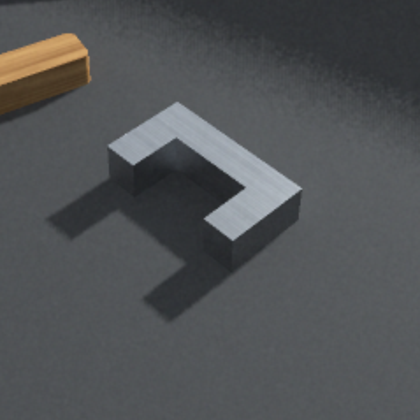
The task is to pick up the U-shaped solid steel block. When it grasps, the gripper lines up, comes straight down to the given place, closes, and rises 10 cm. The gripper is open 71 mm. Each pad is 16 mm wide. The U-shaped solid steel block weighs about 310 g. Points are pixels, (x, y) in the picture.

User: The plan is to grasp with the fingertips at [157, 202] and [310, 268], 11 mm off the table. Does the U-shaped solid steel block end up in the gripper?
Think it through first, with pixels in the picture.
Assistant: Way in: clear.
The fingers overlap it by 9 mm from their tips.
Width at the pads: 20 mm
Once gripped, the pads press on it head-on.
Weight: about 310 g
Center of mass: [210, 178], 34 mm horizontally from the middle of where it's gripped
The pads can hold that.
Answer: Yes.
